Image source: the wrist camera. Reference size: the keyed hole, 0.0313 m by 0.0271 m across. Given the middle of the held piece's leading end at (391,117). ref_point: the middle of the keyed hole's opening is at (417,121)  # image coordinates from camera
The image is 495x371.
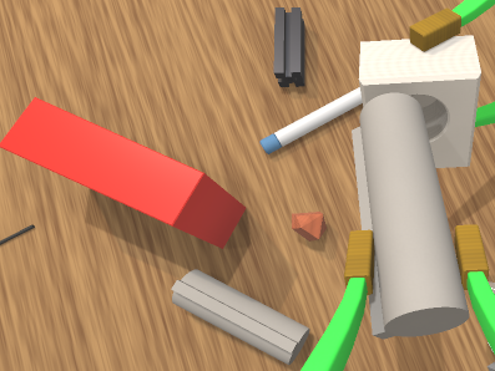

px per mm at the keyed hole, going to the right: 2.3
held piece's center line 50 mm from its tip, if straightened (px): (393,215)
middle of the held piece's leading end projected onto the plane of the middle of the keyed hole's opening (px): (391,108)
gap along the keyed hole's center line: 5.9 mm
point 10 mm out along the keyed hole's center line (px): (418,137)
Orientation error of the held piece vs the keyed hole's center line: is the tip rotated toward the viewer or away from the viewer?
toward
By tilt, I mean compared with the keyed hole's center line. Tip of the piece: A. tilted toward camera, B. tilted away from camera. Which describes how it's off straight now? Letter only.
A
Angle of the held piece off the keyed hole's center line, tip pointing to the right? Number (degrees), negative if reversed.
-6
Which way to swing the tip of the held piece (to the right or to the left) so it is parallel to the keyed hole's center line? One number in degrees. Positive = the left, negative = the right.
-6
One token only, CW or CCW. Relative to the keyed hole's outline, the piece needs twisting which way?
CW
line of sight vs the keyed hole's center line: 42°
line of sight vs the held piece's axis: 45°
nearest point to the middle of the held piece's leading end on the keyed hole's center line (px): (417,130)
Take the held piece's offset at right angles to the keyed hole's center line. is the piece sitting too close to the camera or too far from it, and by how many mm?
too close to the camera, 7.8 mm
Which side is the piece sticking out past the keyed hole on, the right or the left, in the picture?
left
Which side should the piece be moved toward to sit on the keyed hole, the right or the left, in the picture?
right
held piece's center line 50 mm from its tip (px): (409,218)
